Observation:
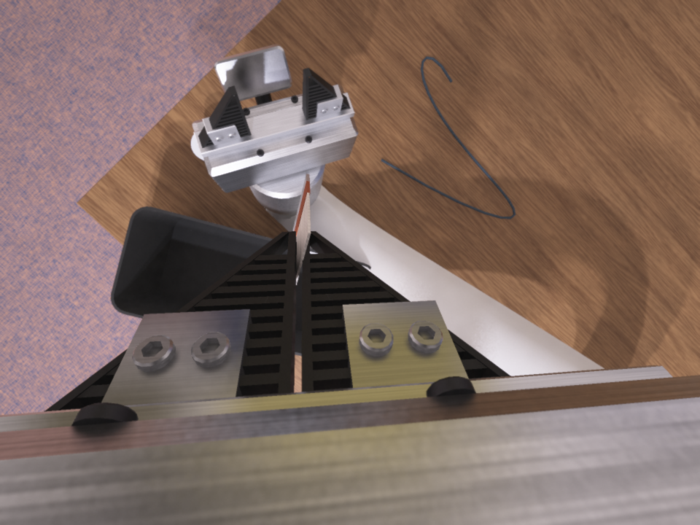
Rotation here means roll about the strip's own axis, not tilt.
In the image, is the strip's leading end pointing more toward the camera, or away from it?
Away
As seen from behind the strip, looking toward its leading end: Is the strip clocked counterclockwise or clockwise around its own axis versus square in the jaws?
Clockwise
